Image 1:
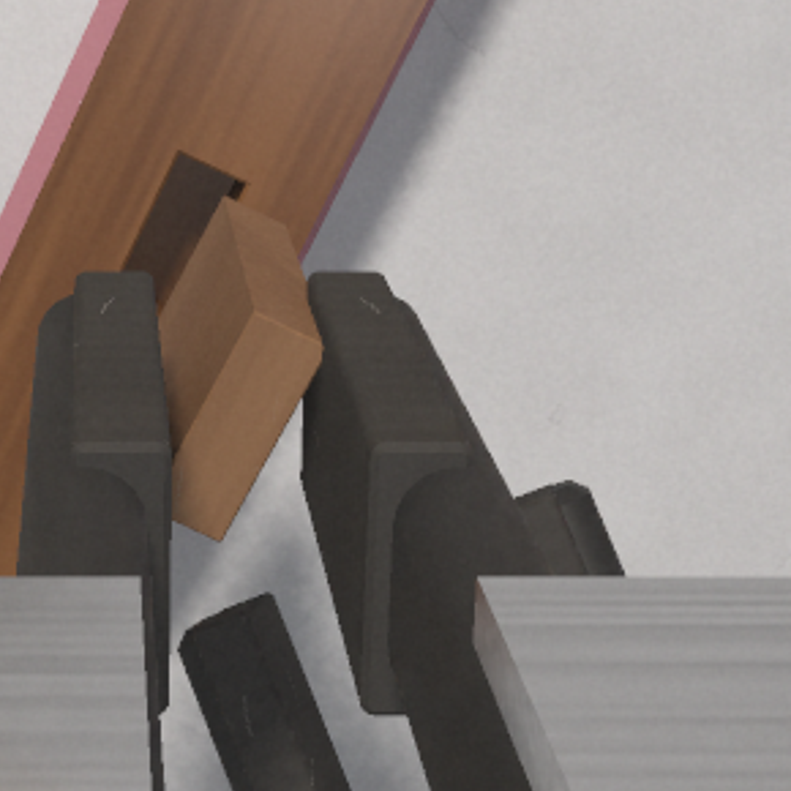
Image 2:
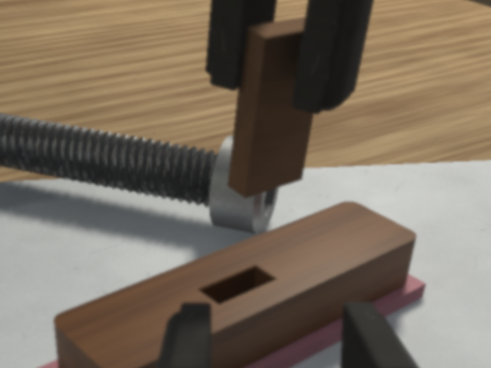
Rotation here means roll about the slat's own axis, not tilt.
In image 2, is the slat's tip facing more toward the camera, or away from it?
away

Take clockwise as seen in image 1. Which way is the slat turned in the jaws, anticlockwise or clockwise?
clockwise

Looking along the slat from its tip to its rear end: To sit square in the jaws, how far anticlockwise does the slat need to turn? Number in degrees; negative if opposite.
-26

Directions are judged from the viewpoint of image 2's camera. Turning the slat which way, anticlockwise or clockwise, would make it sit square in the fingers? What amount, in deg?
anticlockwise, 26°

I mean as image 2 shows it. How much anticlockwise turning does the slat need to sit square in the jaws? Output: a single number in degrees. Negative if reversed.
26
